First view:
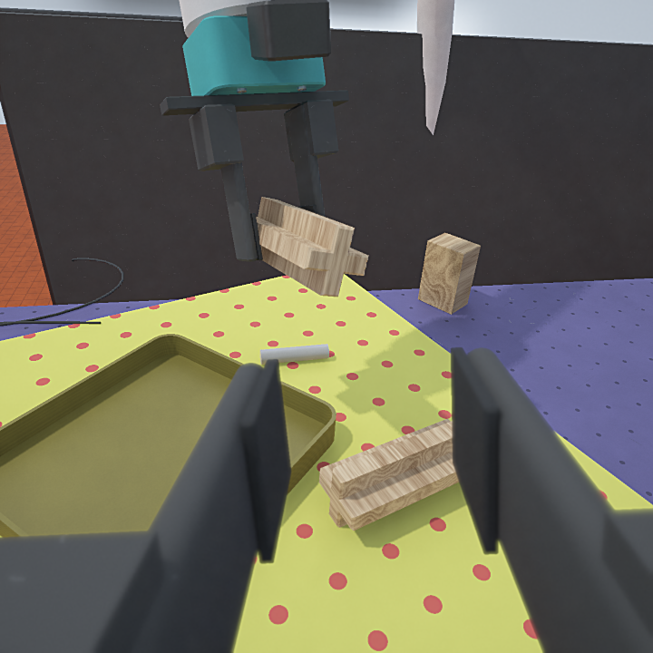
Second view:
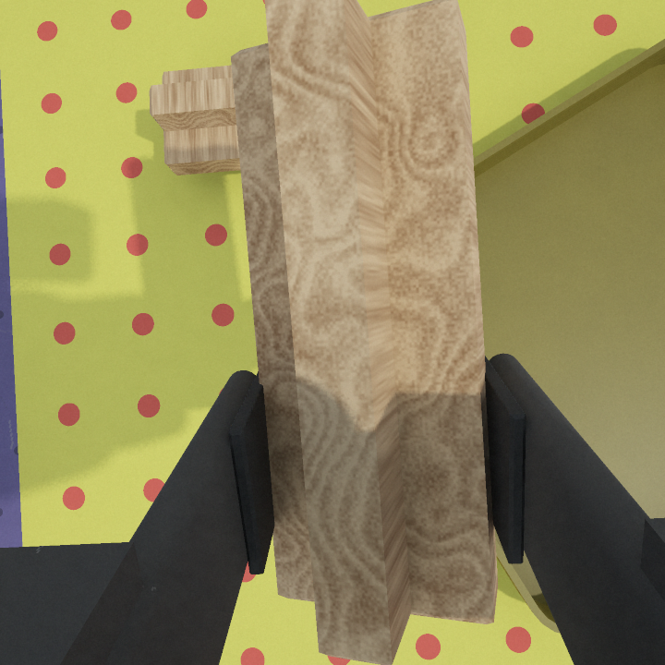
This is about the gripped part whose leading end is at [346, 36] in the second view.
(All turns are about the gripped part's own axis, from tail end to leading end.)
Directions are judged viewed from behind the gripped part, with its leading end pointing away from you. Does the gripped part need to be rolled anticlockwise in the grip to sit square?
no
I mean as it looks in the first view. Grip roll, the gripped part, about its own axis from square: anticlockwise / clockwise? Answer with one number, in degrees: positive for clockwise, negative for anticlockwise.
17
